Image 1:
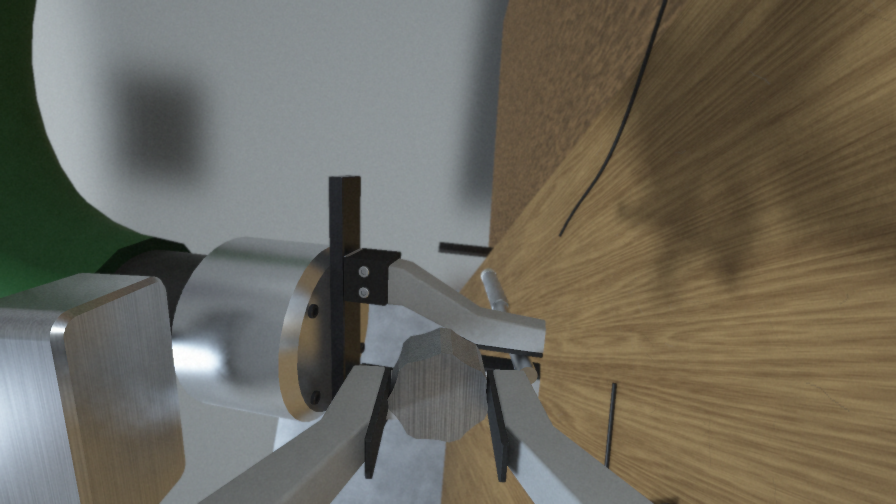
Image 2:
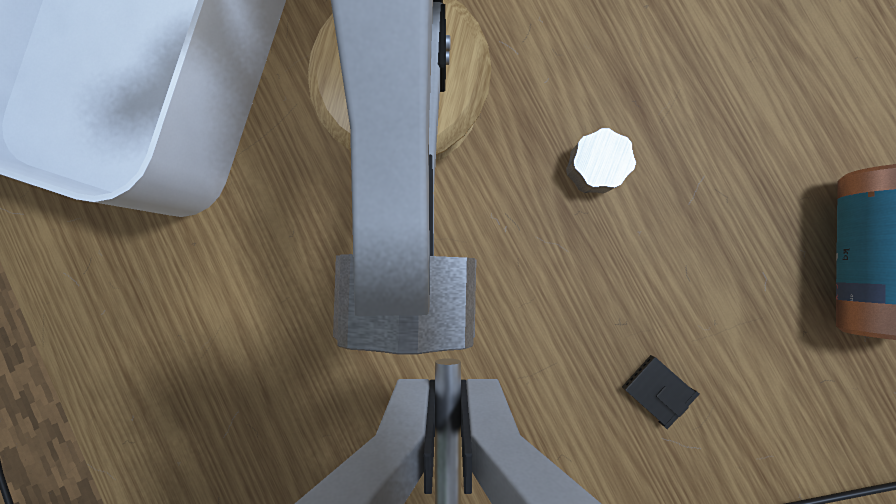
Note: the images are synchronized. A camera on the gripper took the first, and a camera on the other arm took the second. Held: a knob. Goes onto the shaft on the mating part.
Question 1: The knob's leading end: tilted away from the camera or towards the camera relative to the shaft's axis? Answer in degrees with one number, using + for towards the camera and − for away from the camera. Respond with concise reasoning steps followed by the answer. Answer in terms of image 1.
Leading end at (438,368)
10 mm back along its center line: (439,387)
If it were straight, that would be at (438,386)
The difference has a component of 1.0 px away from the camera
At about 3.16 px/mm, that's 1.0 / 3.16 = 0.3 mm
Its rear end leans asin(0.3 / 10) = 2° that way, so its leading end points towards the camera
So: 2
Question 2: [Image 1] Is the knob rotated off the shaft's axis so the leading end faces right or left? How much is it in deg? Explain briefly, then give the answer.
Leading end at (438,368)
10 mm back along its center line: (439,387)
If it were straight, that would be at (438,386)
The difference has a component of 0.6 px right
At about 3.5 px/mm, that's 0.6 / 3.5 = 0.2 mm
Its rear end leans asin(0.2 / 10) = 1° that way, so its leading end points left
So: left, 1°
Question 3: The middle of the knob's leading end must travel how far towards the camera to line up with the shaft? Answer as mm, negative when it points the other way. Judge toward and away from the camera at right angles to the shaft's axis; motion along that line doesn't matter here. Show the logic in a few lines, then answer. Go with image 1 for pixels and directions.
Image 1: leading end at (438,368), shaft at (527,376)
Image 2: leading end at (405,339), shaft at (447,361)
Let g be the gap along the axis, d the offset away from image 1's camera, and s the offset to the right in image 1
s ≈ -27.9 mm
In image 1 it looks -10.8 mm out along the axis: 0.53 g + 0.83 d + 0.15 s = -10.8
In image 2 it looks 4.1 mm out along the axis: 0.97 g + 0.06 d + 0.23 s = 4.1
Solving: g = 11.8 mm, d = -15.5 mm
So: -15.5
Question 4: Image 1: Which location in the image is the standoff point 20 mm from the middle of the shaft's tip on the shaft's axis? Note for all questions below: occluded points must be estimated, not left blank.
(541,411)
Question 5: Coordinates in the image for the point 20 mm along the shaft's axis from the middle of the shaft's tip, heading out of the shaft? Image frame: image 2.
(447,287)
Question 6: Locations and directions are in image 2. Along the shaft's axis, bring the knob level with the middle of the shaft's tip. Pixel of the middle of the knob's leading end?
(405,401)
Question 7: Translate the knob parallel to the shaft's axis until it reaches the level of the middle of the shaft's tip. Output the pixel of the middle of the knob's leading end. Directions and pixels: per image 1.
(438,350)
